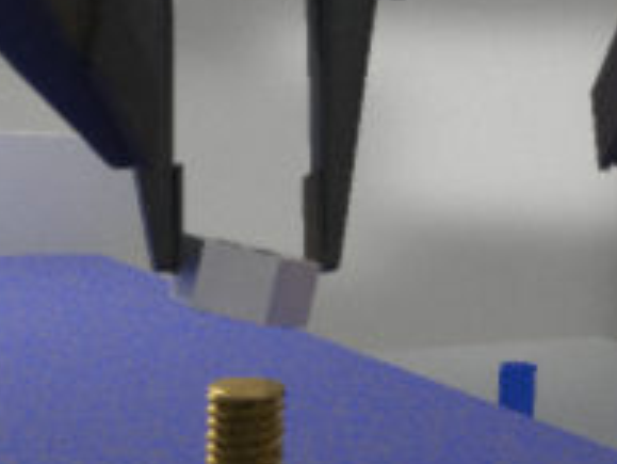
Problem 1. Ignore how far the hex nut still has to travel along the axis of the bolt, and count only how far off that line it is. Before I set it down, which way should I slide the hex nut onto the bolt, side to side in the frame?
Right

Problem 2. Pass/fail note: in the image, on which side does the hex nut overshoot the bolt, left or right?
Left

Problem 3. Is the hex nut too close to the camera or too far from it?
Too far

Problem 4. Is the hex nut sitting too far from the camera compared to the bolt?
Yes

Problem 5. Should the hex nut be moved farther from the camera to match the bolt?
No

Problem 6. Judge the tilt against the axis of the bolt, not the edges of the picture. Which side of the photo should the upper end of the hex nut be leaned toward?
The left.

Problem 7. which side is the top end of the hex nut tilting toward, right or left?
right
